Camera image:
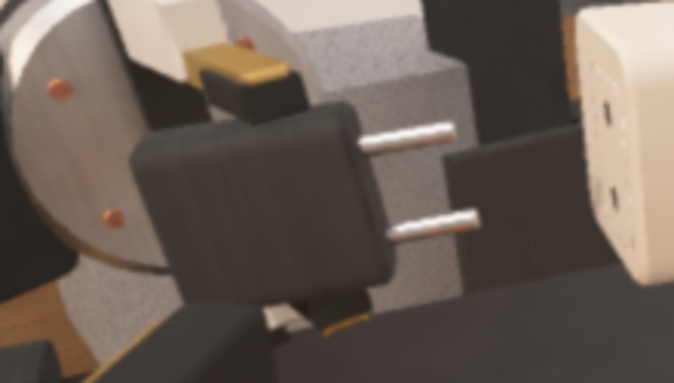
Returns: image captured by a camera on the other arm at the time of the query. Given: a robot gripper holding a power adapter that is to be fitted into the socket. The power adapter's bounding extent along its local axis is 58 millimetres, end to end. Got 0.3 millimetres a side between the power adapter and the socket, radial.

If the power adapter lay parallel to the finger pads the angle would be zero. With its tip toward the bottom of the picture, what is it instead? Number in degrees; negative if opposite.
0

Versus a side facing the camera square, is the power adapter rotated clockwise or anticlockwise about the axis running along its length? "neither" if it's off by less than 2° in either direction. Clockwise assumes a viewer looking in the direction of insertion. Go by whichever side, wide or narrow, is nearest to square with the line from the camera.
Clockwise

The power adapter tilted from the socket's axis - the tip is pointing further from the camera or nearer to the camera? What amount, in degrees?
9° nearer

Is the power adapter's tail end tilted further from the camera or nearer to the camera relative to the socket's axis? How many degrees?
9° further

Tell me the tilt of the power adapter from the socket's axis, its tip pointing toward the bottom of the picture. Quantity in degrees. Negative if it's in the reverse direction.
-3

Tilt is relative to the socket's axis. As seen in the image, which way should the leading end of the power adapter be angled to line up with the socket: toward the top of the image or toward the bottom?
bottom

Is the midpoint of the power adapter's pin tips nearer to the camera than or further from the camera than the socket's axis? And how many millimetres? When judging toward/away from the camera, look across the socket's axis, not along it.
Hard to tell from this view: somewhere between 9.0 mm nearer and 6.0 mm further. I'd look again from closer, or from another side.

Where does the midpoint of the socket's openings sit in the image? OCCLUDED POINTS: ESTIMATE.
(611, 157)

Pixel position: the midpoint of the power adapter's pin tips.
(467, 175)

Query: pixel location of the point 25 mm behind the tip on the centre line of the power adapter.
(342, 198)

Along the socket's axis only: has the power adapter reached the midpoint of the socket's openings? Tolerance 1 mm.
No

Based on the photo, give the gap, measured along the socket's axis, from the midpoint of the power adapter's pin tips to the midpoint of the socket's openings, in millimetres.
30.0

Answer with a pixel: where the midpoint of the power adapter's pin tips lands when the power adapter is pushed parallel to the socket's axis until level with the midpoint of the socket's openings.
(611, 157)

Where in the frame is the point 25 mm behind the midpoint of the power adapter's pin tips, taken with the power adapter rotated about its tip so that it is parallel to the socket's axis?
(338, 191)
